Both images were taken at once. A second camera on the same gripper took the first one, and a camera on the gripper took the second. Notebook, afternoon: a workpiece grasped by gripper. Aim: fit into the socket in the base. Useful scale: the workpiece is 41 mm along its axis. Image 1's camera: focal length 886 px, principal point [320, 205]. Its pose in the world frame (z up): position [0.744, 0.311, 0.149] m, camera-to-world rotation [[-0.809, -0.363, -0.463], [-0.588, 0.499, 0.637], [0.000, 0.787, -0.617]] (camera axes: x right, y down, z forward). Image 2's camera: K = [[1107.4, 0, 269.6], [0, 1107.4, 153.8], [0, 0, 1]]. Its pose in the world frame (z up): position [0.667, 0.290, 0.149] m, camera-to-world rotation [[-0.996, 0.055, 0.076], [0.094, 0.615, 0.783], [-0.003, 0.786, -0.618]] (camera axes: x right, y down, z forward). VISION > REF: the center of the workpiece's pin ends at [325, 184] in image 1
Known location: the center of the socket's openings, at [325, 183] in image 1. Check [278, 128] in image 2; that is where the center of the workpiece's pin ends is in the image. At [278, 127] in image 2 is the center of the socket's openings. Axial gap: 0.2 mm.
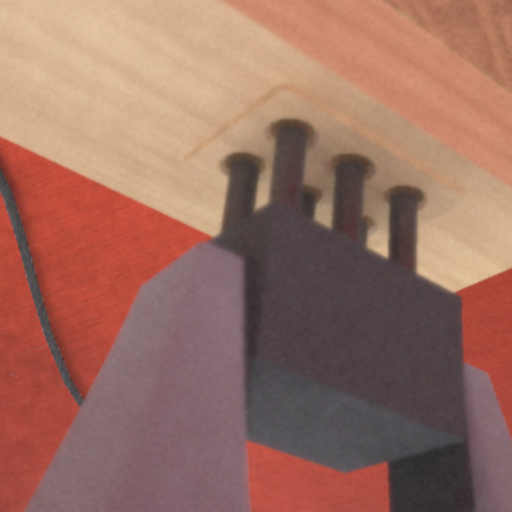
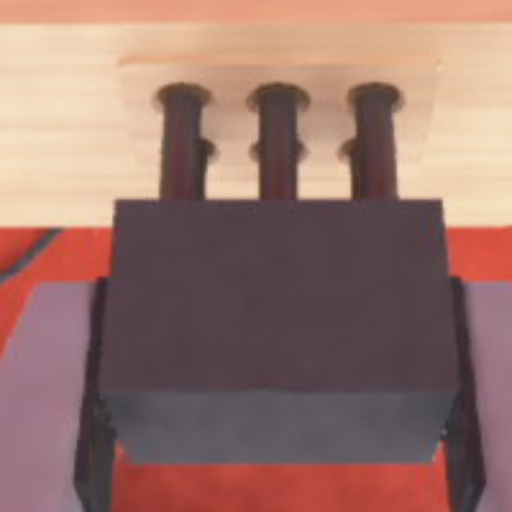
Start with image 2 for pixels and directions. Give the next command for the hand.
It's lined up and straight, so push it straight in.
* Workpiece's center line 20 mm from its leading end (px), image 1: [317, 292]
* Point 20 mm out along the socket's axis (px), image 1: [317, 291]
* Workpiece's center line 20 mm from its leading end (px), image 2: [278, 265]
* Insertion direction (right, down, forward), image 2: [0.00, -0.84, 0.54]
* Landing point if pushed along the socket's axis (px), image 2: [278, 127]
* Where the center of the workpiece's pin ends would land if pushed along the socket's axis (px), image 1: [325, 183]
